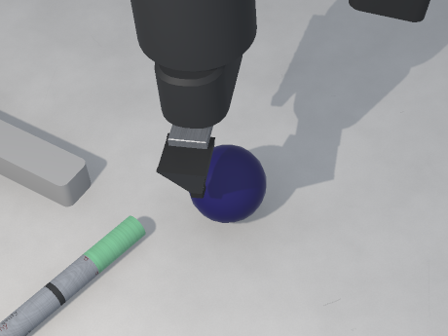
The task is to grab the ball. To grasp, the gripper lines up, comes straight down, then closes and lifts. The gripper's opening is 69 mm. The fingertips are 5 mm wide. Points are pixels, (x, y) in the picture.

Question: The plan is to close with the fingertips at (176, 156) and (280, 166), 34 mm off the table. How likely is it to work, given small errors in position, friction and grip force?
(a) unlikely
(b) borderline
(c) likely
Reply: b
